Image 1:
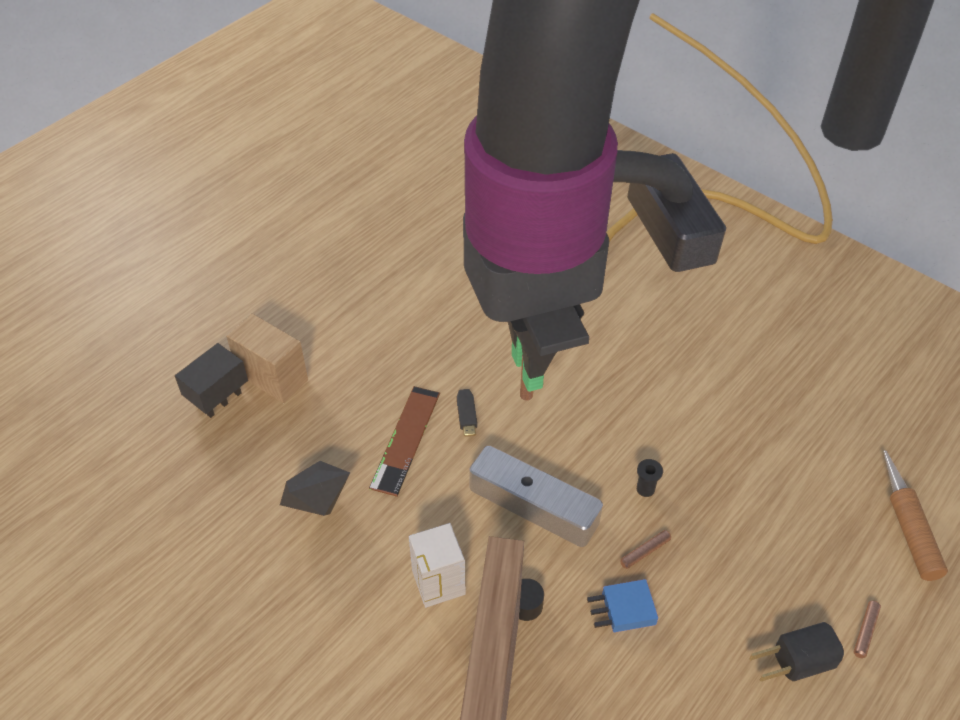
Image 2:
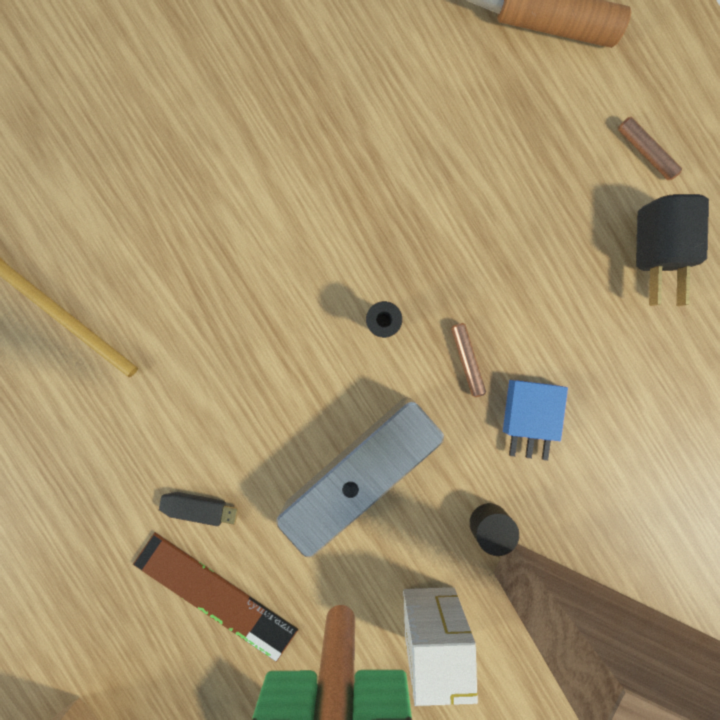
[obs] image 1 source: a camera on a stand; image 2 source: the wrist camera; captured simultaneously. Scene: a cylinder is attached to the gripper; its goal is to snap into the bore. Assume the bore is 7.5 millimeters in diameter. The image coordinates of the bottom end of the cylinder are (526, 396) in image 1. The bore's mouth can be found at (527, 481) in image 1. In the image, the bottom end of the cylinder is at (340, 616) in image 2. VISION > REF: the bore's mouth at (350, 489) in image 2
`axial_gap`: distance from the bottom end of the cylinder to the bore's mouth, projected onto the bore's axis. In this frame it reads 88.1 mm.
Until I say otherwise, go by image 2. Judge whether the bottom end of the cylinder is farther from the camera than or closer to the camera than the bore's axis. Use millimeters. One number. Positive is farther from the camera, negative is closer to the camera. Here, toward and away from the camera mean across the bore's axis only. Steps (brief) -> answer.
Image 2: tip at (340, 616), bore at (350, 489)
Image 1: tip at (526, 396), bore at (527, 481)
Let g be the gap along the axis, d the offset away from image 2's camera, and s the offset to the right in image 2
s ≈ 0.9 mm
In image 2 it looks 30.2 mm out along the axis: 0.3 g + 0.95 d - 0.01 s = 30.2
In image 1 it looks 46.0 mm out along the axis: 0.54 g - 0.24 d - 0.8 s = 46.0
Solving: g = 88.3 mm, d = 3.9 mm
Final answer: 3.9
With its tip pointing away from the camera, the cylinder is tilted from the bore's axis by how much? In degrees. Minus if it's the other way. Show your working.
Tip at (340, 616)
30 mm back along its center line: (333, 717)
If it were straight, that would be at (331, 716)
The difference has a component of 0.7 px farther from the camera
At about 5.48 px/mm, that's 0.7 / 5.48 = 0.1 mm
Its back end leans asin(0.1 / 30) = 0° that way
Final answer: 0
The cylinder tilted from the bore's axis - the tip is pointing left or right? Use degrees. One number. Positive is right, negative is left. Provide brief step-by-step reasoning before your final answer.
Tip at (340, 616)
30 mm back along its center line: (333, 717)
If it were straight, that would be at (331, 716)
The difference has a component of 2.3 px right
At about 5.59 px/mm, that's 2.3 / 5.59 = 0.4 mm
Its back end leans asin(0.4 / 30) = 1° that way, so its tip points left
Final answer: -1
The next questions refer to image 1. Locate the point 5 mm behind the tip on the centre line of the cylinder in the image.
(526, 390)
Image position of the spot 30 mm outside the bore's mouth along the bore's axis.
(528, 453)
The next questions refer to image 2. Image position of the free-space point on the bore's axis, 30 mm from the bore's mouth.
(347, 514)
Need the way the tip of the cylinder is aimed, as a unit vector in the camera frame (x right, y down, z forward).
[-0.01, -0.03, 1.00]
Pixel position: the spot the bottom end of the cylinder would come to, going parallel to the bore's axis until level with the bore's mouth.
(351, 498)
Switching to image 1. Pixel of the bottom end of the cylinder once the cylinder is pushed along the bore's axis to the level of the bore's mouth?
(521, 483)
